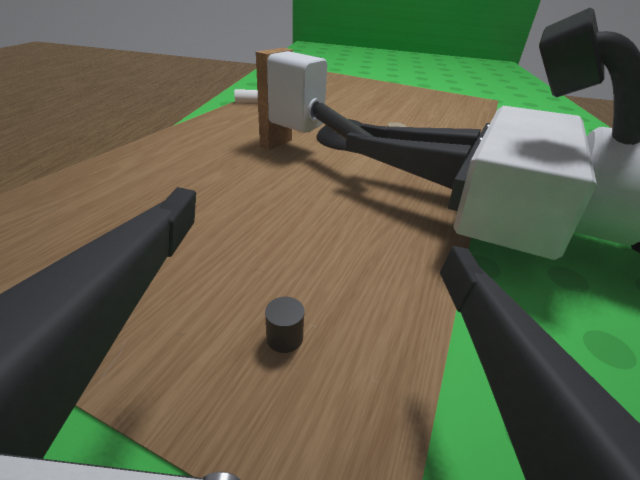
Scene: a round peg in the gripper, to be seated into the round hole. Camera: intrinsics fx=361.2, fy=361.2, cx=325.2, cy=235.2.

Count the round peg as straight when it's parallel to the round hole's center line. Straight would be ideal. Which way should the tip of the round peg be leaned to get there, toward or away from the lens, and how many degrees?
Toward the lens, 12°

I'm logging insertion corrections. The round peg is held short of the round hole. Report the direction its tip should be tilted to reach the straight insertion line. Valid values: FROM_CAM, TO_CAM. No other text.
TO_CAM

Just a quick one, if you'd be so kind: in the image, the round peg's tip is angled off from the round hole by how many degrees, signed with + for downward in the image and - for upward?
-13°

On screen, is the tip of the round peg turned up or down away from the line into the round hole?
up
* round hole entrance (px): [315, 110]
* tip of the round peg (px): [319, 110]
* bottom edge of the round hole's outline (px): [313, 118]
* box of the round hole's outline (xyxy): [310, 101, 320, 118]
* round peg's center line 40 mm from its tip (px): [348, 130]
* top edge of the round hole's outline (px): [317, 101]
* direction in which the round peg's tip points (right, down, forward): [-0.62, -0.59, 0.51]
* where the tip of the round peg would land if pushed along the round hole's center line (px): [317, 109]
